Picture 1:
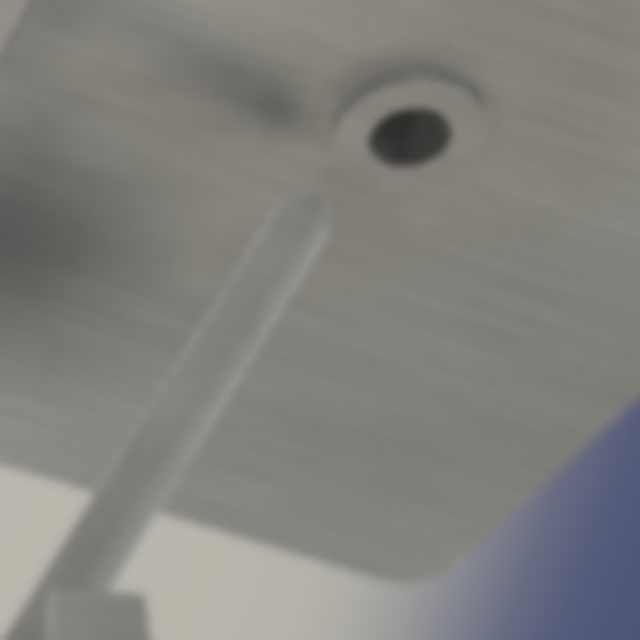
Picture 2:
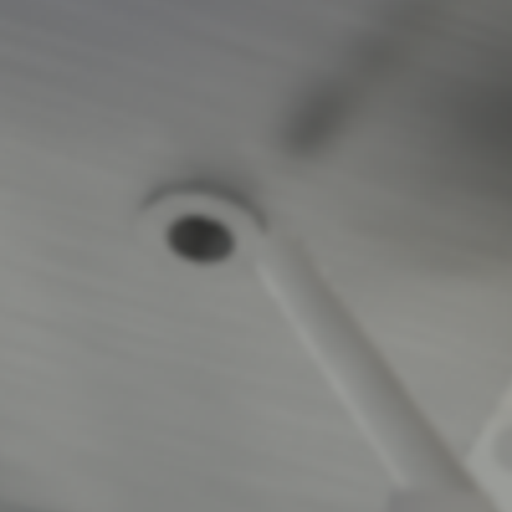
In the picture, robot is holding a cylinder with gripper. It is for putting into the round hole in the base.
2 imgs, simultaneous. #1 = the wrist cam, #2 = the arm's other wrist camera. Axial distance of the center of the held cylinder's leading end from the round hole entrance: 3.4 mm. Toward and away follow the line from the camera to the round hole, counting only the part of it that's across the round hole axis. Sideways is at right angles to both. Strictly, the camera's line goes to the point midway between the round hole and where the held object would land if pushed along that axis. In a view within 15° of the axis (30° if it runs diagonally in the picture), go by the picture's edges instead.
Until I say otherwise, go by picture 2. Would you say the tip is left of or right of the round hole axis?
right
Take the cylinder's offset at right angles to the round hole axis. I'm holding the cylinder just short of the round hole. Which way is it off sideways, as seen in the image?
Right.
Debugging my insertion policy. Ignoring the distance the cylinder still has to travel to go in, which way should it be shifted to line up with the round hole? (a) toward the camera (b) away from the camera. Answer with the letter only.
b
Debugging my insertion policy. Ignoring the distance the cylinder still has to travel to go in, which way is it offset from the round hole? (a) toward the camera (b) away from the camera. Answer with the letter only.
a
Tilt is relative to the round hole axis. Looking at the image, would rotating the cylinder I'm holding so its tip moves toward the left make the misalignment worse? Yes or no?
Yes
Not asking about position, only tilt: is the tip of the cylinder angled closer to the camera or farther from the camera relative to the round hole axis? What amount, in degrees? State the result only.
farther, 21.3°
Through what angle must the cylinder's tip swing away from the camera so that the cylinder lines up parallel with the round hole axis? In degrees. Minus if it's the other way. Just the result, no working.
-21.3
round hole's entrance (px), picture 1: [409, 137]
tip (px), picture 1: [315, 197]
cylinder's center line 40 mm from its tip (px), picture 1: [76, 582]
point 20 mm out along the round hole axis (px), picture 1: [453, 311]
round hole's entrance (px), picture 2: [200, 239]
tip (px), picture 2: [269, 241]
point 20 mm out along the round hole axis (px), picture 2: [160, 415]
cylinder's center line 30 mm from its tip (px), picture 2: [407, 439]
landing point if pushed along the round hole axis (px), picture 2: [275, 213]
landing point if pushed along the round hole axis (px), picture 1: [310, 171]
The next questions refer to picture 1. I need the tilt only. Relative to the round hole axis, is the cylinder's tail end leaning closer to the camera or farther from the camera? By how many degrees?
farther, 3.7°
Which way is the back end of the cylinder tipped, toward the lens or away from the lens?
Away from the lens
